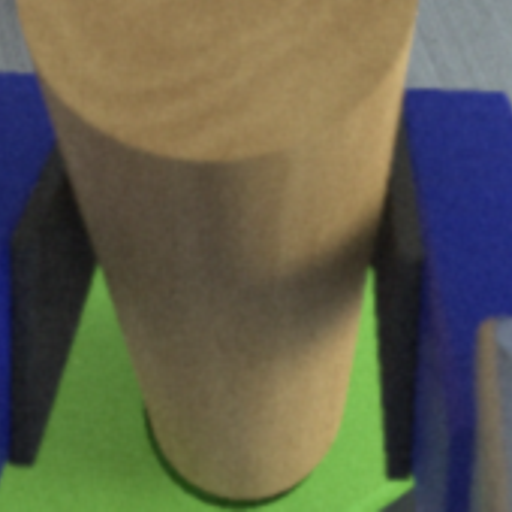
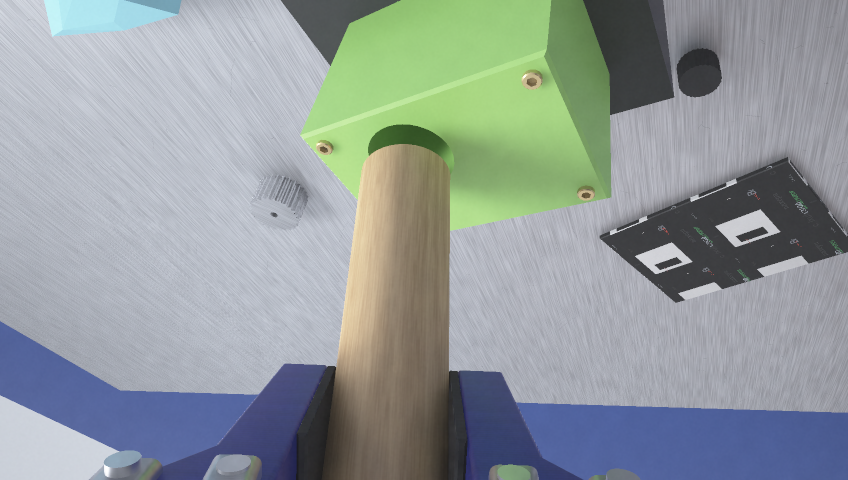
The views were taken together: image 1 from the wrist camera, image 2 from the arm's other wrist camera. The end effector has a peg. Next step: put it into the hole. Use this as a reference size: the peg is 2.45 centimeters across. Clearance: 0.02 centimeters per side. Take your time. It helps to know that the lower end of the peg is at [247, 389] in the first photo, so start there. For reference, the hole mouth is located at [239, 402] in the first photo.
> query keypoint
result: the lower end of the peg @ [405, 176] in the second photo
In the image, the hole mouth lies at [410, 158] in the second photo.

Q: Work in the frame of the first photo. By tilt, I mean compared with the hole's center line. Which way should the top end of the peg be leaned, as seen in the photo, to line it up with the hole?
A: Right
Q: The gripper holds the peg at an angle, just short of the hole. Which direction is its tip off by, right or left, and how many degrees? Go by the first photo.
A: Right, 8 degrees
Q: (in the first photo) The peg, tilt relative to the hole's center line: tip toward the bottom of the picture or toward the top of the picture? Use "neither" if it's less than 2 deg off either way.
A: neither
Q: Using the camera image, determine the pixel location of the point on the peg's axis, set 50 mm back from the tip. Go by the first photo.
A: [239, 267]
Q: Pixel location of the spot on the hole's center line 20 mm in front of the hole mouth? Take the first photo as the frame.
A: [261, 365]
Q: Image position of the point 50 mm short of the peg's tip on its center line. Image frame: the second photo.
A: [394, 340]
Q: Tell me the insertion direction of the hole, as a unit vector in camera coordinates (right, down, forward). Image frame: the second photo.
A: [0.17, -0.80, 0.58]
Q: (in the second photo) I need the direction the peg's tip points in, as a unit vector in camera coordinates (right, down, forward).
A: [0.03, -0.81, 0.58]
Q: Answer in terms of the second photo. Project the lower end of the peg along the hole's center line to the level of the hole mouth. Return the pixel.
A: [410, 158]
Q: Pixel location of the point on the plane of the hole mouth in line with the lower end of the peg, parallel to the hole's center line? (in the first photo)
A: [239, 402]
